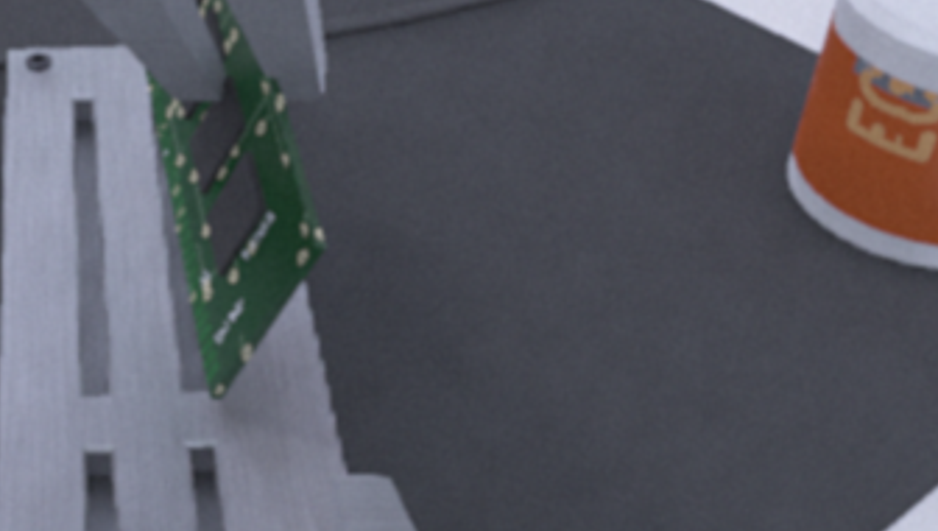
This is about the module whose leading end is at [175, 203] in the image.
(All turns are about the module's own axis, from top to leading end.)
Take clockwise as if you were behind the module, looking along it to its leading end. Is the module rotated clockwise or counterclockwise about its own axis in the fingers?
counterclockwise

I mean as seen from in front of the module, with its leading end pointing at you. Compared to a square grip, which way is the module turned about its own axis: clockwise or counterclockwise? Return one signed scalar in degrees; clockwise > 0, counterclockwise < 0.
22.9

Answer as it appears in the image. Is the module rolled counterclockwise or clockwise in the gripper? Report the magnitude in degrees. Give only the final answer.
22.9° counterclockwise

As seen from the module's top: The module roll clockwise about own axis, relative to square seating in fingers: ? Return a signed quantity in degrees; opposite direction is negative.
-22.9
